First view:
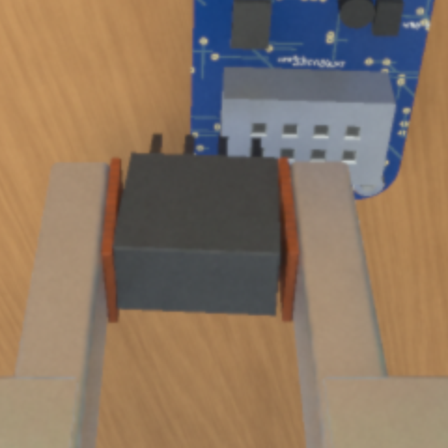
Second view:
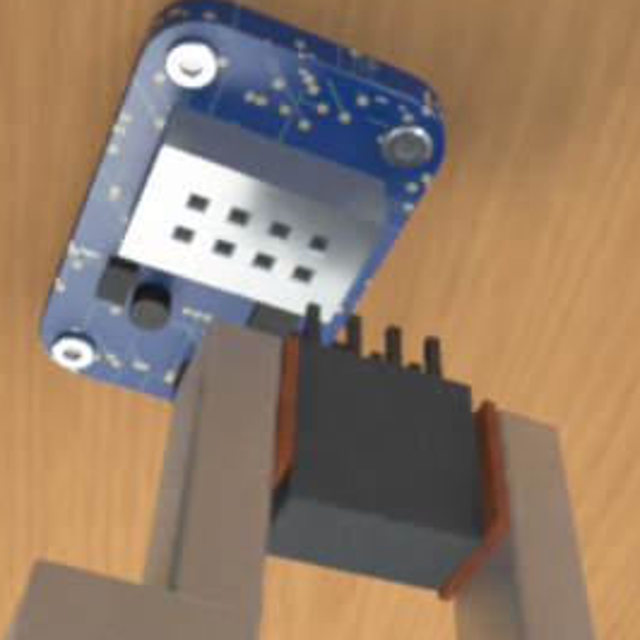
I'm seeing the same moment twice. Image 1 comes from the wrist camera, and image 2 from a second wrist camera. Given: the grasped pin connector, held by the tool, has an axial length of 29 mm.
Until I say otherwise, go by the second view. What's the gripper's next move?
Tilt the grasped pin connector's tail end 4 degrees toward the viewer, pivoting on its tip. Move the grasped pin connector 13.9 mm to the left and 8.5 mm toward the viewer. Then slide it straight in.

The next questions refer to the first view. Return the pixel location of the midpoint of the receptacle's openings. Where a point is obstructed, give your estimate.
(304, 143)

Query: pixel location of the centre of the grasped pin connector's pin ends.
(206, 152)

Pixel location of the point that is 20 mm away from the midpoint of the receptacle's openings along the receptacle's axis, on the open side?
(314, 228)

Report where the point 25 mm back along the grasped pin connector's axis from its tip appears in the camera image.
(197, 261)

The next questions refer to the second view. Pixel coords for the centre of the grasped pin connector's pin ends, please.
(364, 337)

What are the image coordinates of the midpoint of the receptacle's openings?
(251, 240)

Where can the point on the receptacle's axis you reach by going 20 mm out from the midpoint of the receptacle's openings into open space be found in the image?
(239, 359)

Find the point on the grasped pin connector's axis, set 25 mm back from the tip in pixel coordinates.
(367, 513)

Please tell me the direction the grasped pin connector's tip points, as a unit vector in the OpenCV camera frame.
[-0.01, -0.73, 0.68]

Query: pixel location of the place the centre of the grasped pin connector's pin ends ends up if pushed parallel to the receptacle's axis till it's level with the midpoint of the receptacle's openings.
(364, 299)

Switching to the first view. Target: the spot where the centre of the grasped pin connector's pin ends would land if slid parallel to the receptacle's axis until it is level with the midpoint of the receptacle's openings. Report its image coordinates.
(207, 125)
